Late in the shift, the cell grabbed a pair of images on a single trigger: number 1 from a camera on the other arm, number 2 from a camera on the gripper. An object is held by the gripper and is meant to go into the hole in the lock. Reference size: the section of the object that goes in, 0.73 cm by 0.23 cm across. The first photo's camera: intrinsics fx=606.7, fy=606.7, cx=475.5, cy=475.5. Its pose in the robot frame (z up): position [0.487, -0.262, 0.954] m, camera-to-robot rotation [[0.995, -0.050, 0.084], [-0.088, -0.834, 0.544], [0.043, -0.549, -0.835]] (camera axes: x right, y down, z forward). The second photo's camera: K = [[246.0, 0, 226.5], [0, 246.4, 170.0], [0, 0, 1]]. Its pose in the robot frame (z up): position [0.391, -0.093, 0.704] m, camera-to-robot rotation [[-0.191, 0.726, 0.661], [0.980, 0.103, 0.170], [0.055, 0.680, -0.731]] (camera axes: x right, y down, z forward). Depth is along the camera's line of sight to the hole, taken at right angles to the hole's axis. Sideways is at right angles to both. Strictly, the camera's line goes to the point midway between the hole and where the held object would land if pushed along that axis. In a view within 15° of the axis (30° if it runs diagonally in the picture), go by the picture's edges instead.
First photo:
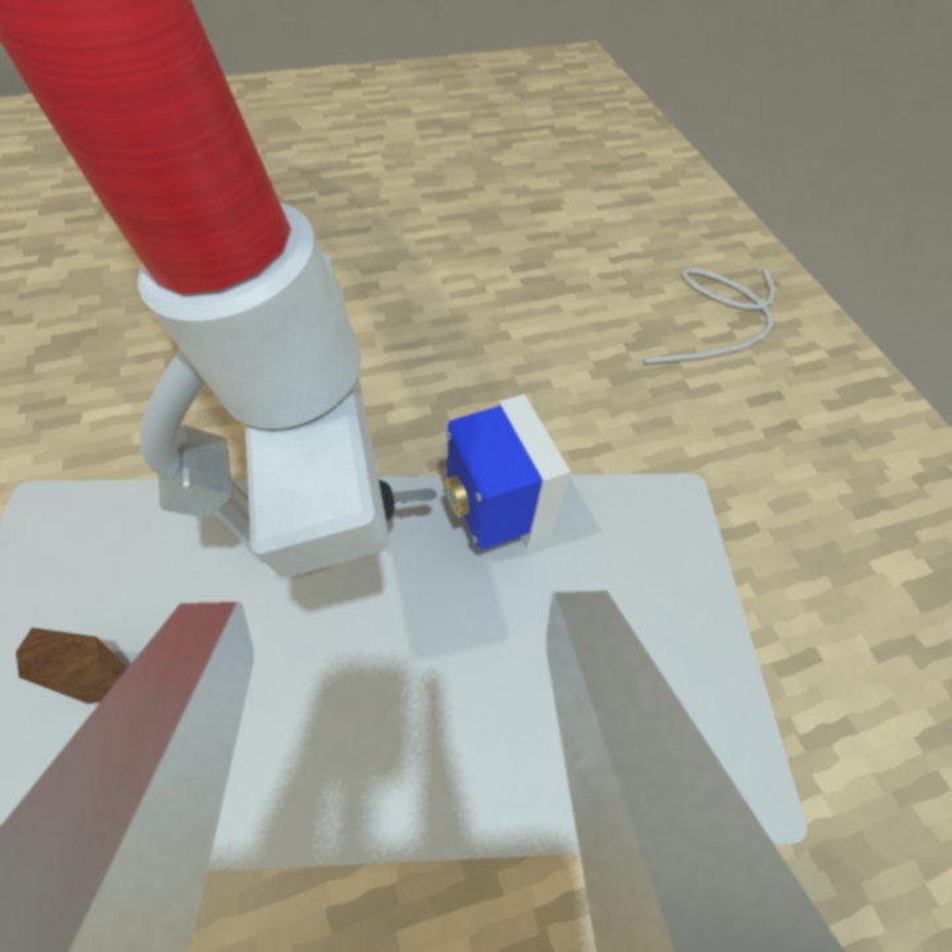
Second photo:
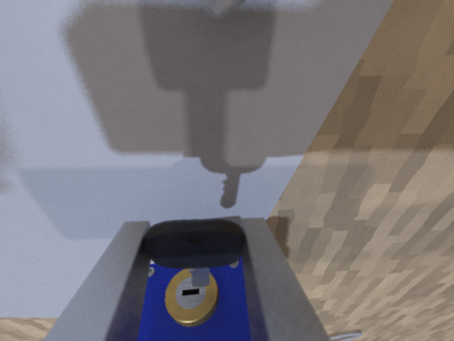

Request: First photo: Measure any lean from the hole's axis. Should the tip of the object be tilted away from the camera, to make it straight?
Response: No
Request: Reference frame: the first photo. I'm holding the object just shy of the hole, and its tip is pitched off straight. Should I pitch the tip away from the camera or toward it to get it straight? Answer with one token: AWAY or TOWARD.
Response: TOWARD
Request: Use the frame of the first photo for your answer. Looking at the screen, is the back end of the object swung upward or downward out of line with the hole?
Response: upward
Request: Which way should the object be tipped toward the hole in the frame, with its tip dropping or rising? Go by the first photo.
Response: rising
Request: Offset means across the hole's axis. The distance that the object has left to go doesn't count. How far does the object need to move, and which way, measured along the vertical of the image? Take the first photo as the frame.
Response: 5.1 mm toward the bottom
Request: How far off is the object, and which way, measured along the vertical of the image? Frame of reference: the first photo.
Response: 5.1 mm toward the top
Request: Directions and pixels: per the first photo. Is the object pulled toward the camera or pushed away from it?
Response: pushed
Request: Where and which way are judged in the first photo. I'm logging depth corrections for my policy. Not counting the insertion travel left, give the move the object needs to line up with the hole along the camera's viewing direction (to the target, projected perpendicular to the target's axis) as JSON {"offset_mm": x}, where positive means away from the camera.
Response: {"offset_mm": -2.7}
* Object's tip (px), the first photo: [436, 494]
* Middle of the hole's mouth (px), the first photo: [452, 498]
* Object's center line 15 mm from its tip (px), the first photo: [410, 497]
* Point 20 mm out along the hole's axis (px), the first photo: [418, 509]
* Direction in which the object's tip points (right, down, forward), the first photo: [0.96, -0.10, 0.27]
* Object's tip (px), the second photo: [200, 284]
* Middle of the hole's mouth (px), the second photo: [190, 292]
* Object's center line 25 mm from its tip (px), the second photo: [198, 262]
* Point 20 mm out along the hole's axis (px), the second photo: [179, 271]
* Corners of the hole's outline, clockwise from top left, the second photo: [182, 290], [199, 288], [199, 294], [181, 296]
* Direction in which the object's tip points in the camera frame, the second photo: [-0.05, 0.64, 0.77]
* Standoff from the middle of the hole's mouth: 7.4 mm
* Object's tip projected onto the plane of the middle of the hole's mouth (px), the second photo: [204, 291]
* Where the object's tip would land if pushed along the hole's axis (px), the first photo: [448, 490]
